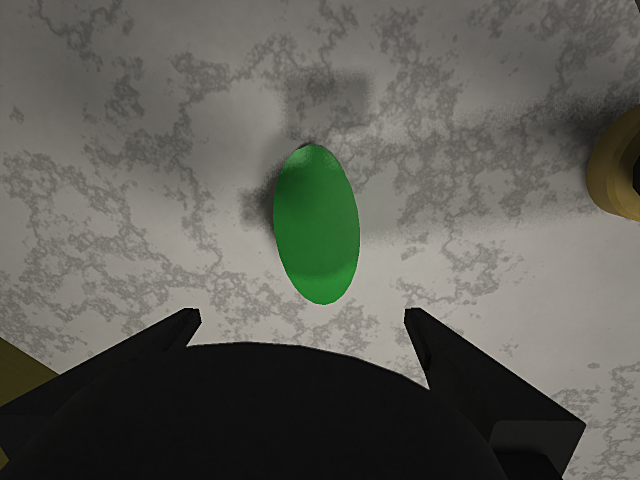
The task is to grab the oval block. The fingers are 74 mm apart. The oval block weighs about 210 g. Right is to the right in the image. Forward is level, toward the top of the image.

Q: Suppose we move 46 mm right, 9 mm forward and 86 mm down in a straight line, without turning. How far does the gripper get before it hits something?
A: All the way
